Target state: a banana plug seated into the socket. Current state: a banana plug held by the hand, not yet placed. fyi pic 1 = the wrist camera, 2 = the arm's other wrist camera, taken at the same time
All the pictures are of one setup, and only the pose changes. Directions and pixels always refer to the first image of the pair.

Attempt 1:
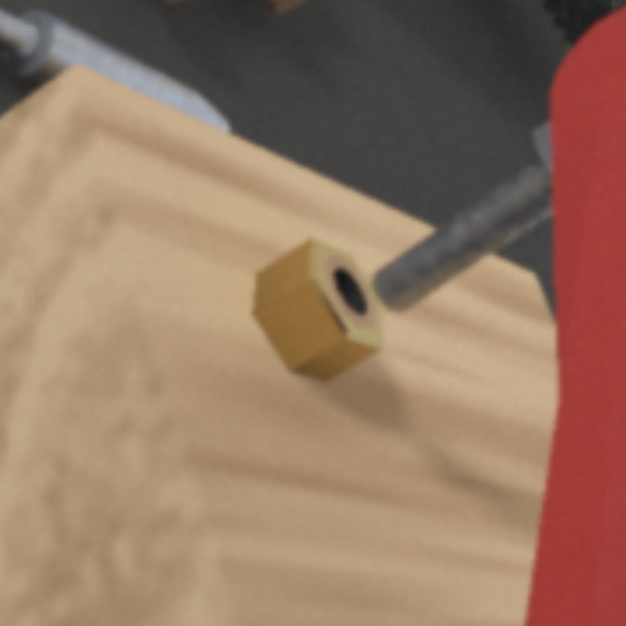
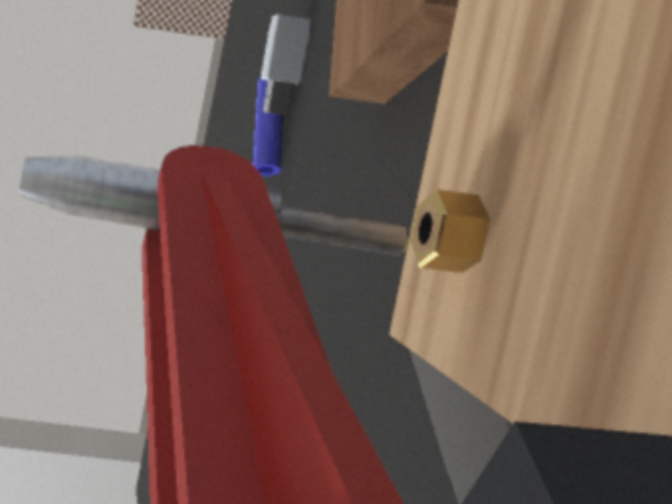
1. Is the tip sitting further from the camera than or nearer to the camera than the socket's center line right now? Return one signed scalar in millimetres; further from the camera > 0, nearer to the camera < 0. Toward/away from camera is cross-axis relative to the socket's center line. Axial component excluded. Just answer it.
-3.0

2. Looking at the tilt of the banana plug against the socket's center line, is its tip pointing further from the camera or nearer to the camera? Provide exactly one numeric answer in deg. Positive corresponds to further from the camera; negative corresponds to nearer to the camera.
-3.2

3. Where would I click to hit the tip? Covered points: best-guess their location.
[382, 296]

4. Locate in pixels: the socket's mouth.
[350, 291]

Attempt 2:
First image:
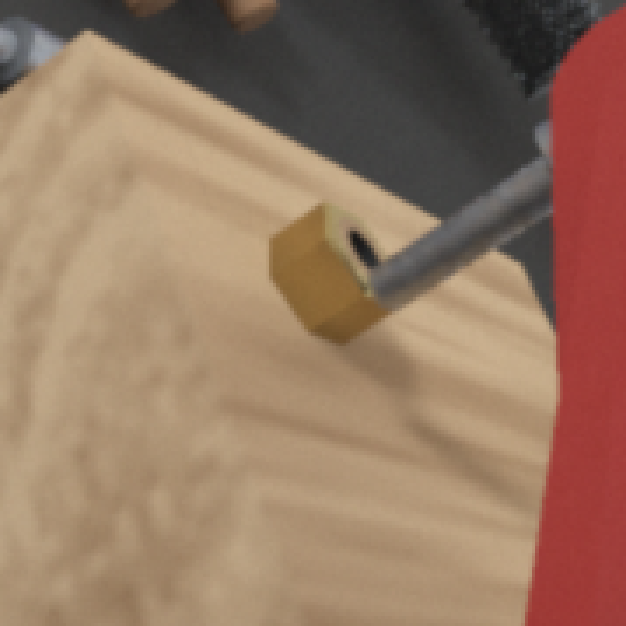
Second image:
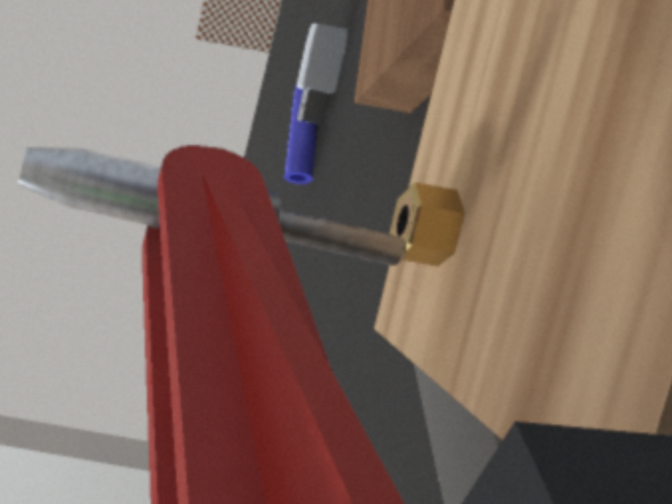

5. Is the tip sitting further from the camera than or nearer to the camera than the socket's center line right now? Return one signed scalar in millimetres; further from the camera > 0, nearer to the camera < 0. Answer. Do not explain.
-6.2

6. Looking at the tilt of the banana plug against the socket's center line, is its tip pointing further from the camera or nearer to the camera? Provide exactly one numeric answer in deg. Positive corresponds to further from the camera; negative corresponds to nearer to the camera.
-2.6

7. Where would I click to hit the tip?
[377, 295]

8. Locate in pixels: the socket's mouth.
[364, 252]

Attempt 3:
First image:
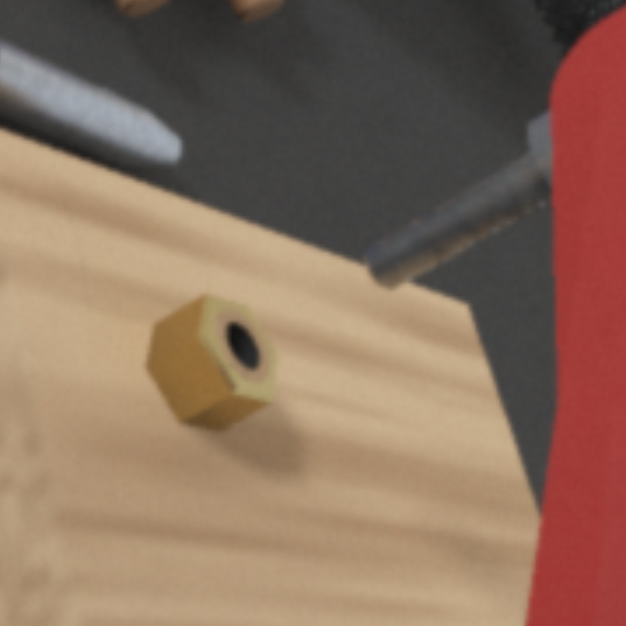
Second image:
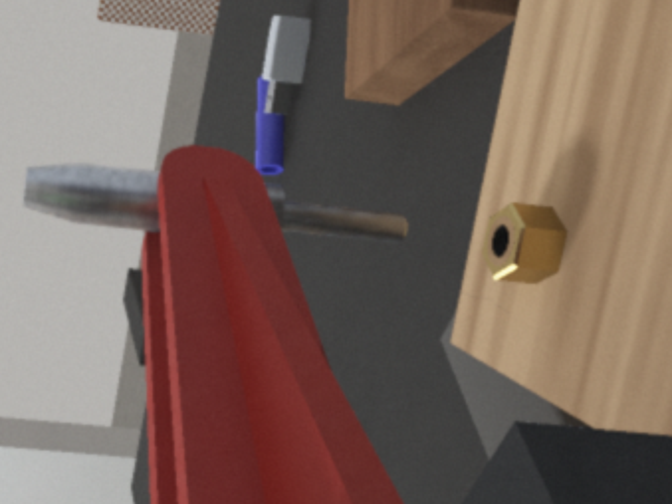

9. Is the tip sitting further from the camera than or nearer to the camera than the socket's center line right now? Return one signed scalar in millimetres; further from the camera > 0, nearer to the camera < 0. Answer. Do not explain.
0.1

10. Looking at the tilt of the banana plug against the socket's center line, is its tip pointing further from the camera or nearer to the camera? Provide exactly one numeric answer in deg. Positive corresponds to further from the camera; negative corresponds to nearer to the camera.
0.0

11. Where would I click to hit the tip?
[375, 271]

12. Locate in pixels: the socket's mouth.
[242, 346]

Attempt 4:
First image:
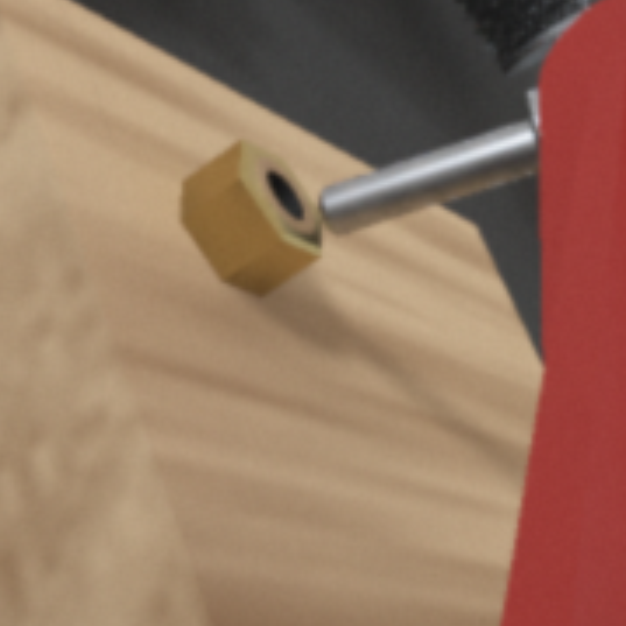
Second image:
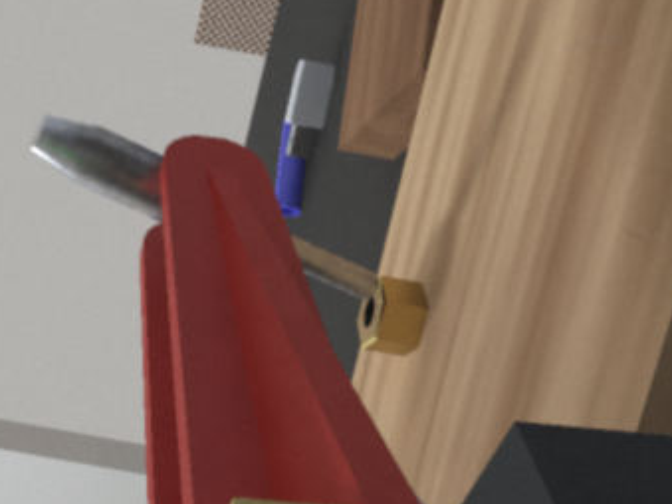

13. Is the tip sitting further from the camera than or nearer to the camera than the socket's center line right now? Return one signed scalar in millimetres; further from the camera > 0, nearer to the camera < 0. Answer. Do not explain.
2.5

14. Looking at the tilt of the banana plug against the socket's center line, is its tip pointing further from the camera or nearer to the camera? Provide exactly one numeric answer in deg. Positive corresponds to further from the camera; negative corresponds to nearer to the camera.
-8.0

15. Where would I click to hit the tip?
[324, 214]

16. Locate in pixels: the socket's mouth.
[285, 195]

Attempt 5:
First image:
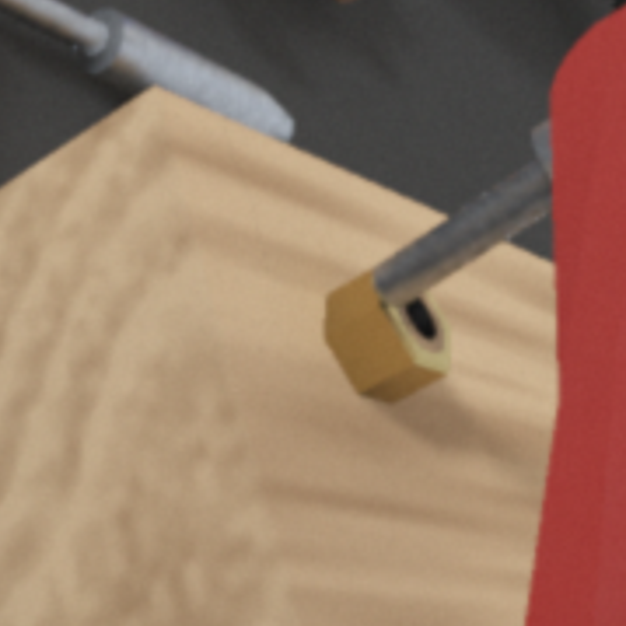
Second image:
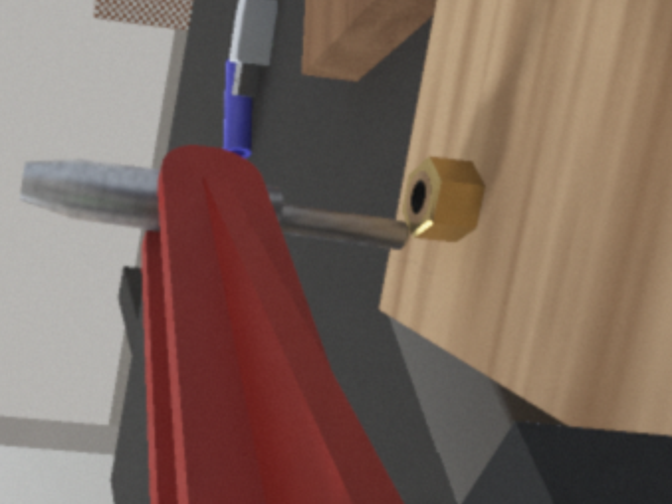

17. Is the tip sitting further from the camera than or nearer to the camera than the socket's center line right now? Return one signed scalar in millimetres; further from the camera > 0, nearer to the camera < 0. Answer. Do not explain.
-4.5

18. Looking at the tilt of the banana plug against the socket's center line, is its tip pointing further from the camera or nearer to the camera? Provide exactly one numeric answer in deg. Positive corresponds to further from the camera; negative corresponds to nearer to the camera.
-3.1

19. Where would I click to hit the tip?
[382, 290]

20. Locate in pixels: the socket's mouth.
[419, 316]

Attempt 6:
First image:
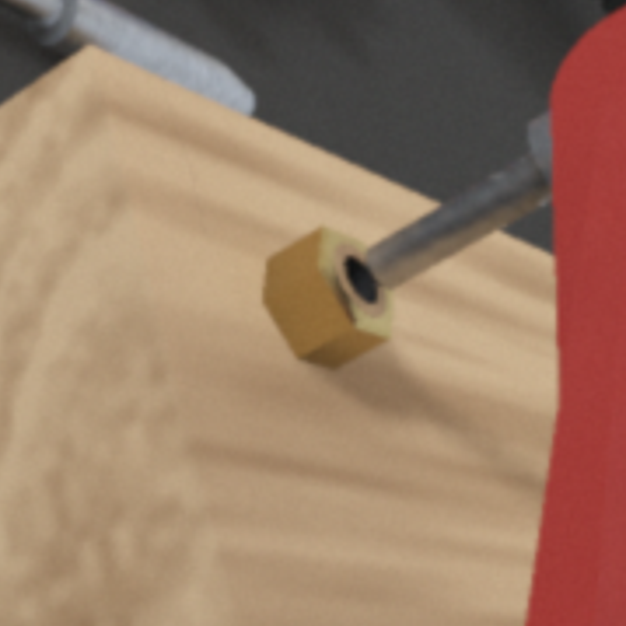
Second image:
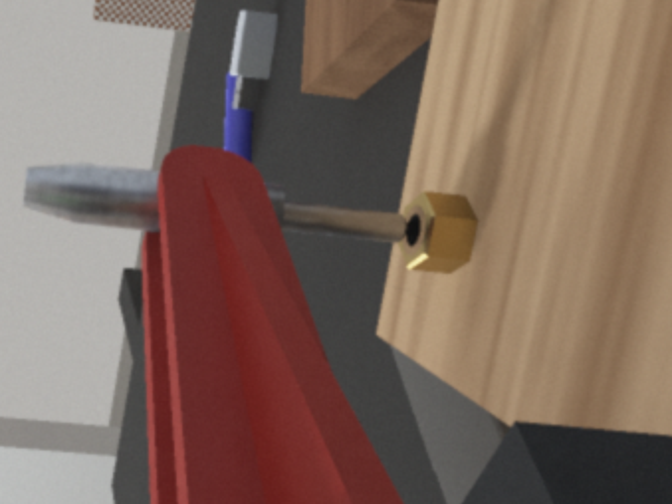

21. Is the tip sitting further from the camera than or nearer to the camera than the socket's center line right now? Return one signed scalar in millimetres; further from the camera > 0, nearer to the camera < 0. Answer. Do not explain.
0.0

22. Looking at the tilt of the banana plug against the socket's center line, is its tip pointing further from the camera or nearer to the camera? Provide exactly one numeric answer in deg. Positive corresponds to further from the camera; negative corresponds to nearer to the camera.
0.0

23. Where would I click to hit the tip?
[375, 271]

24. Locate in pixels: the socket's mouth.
[360, 280]
